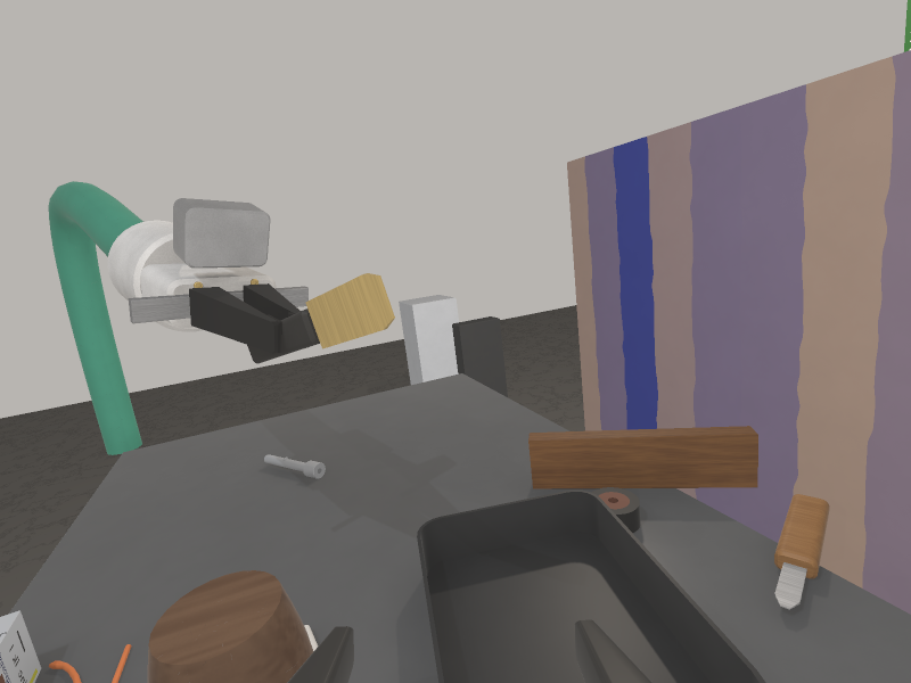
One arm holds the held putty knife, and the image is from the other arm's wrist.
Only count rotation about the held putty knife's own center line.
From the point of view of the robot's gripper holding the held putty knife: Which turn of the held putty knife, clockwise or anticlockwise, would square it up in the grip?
anticlockwise
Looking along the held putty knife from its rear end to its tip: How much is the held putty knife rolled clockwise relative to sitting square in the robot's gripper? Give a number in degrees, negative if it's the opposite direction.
8.3
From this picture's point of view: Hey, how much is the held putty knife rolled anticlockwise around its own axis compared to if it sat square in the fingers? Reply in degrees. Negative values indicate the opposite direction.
8.3
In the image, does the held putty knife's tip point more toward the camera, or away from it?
toward
